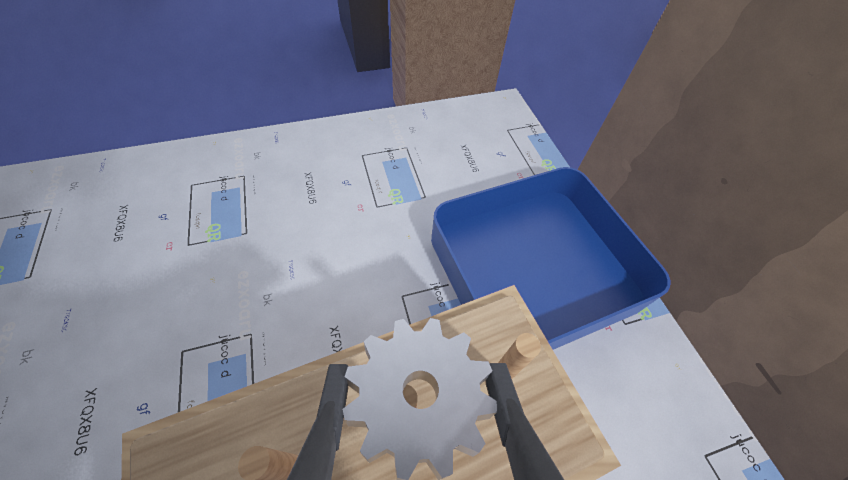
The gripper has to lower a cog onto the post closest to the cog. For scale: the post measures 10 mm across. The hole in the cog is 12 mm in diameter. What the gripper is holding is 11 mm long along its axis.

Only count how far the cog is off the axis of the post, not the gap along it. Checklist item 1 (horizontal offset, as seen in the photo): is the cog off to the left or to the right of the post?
Right
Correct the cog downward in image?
No
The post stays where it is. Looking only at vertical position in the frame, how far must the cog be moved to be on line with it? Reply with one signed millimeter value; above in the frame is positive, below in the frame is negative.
+1 mm
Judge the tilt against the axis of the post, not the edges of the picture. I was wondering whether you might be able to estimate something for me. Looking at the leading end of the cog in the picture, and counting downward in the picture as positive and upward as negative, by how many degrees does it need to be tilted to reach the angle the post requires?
-3°
